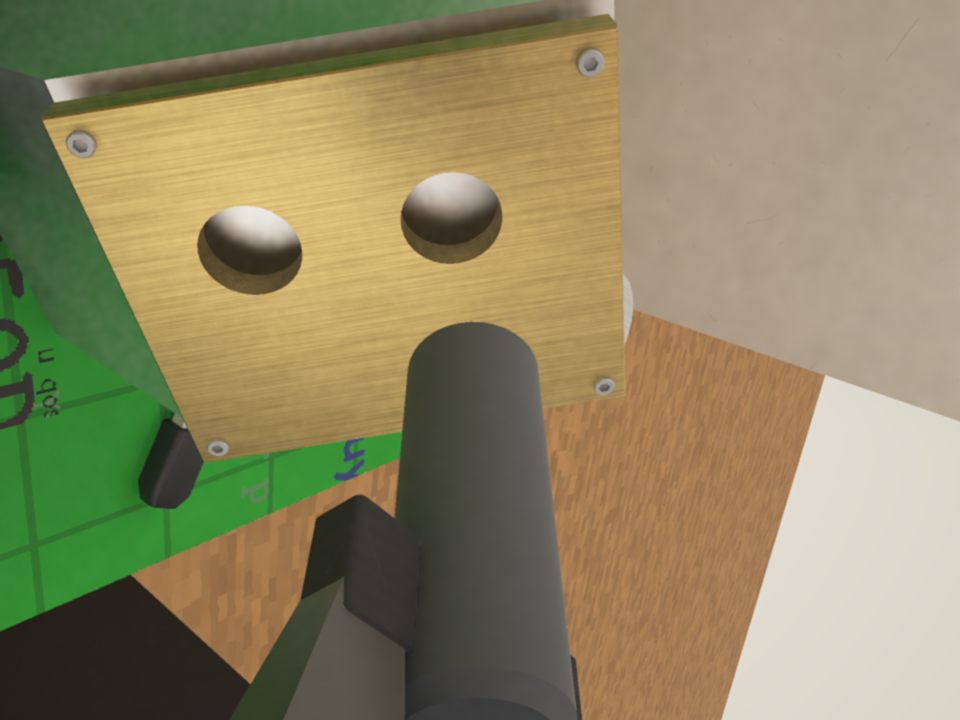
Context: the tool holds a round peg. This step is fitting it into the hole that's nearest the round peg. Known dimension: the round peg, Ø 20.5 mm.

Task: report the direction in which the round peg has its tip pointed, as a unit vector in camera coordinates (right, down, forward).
[-0.01, -0.61, 0.79]
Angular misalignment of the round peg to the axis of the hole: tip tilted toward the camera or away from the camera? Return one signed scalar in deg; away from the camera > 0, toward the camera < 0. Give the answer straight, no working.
1
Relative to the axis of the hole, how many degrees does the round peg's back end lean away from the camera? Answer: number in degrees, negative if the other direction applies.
-1
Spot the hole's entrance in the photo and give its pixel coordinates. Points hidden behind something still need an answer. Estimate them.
(451, 219)
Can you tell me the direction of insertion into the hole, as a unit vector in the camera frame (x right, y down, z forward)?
[-0.10, -0.61, 0.78]
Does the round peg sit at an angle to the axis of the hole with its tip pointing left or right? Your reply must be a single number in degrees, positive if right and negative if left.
5
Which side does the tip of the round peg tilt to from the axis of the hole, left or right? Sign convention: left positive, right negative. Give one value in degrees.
-5
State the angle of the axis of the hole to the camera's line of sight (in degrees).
29°
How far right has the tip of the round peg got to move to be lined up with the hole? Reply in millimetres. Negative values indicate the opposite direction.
0
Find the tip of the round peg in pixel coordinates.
(473, 367)
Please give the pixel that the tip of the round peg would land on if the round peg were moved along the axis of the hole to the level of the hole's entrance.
(451, 219)
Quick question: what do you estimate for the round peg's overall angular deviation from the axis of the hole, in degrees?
5°
